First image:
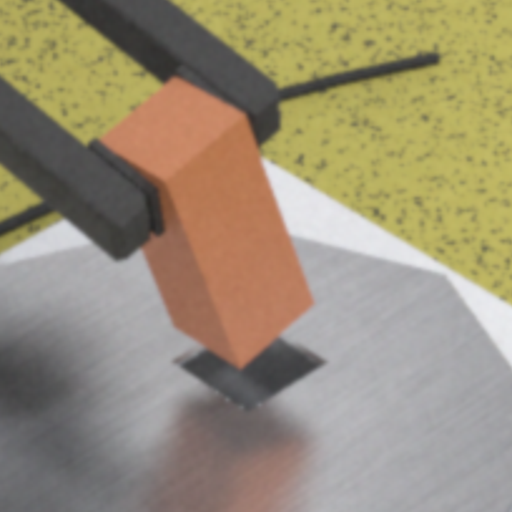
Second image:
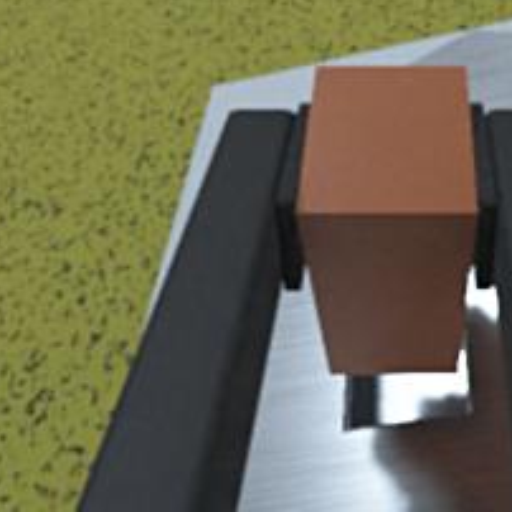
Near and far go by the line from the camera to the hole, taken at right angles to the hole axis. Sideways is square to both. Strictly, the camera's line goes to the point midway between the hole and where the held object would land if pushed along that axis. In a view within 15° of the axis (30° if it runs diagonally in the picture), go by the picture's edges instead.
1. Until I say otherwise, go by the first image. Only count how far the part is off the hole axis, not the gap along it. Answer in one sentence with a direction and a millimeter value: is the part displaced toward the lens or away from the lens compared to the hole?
It is displaced 2.2 mm toward the lens.

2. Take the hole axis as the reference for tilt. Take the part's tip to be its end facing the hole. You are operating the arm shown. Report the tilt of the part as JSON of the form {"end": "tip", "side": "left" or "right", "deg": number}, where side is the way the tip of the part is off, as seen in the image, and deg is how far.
{"end": "tip", "side": "right", "deg": 15}

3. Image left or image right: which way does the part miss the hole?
Image left

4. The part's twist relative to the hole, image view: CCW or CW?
CW

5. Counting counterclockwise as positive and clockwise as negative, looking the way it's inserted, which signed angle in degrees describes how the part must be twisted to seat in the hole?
2°

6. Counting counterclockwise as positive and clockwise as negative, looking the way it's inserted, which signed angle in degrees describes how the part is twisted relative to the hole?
-2°

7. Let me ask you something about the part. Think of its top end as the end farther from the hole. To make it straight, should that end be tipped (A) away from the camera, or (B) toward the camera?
A

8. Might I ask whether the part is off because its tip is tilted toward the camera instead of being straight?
No

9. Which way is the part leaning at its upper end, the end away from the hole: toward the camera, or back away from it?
Toward the camera
